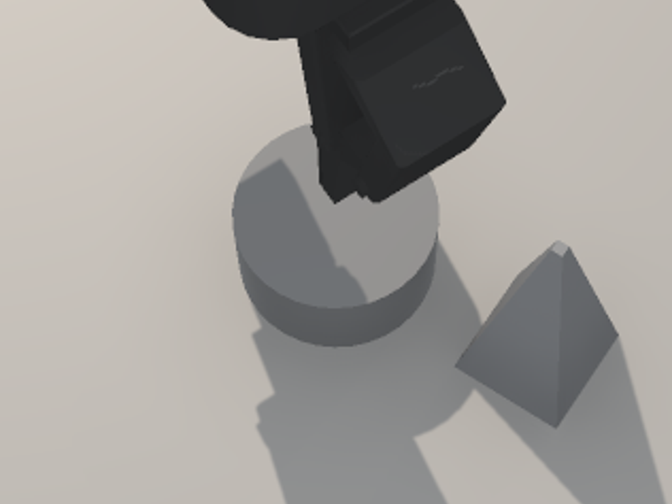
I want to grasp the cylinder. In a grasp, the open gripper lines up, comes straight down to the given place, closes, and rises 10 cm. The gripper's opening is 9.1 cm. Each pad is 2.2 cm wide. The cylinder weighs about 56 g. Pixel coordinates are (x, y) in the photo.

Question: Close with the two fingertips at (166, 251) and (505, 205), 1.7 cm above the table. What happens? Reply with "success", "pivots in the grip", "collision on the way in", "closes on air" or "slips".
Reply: success
